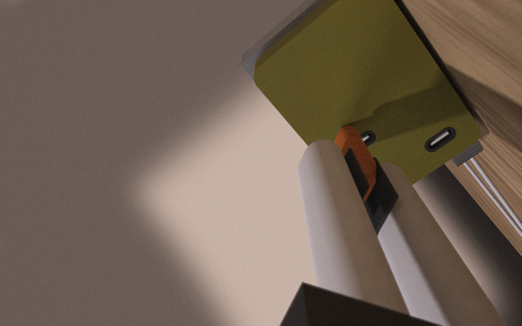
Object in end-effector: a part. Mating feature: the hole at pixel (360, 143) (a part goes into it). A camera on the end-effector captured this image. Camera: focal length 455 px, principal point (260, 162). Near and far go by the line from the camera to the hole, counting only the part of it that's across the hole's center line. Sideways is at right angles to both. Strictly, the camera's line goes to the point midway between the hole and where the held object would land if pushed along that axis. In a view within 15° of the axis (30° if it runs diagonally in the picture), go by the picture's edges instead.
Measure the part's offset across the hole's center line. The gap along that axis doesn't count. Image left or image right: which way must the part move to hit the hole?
Image right
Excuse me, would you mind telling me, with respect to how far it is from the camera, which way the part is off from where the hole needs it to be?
Too near the camera
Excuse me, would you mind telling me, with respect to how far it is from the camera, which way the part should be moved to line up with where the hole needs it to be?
Farther from the camera
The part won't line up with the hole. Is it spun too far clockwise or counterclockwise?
It's spun 29.2° too far counterclockwise.
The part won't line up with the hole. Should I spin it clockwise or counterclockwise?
Spin it 29.2° clockwise.
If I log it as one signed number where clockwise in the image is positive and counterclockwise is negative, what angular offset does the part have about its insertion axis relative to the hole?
-29.2°
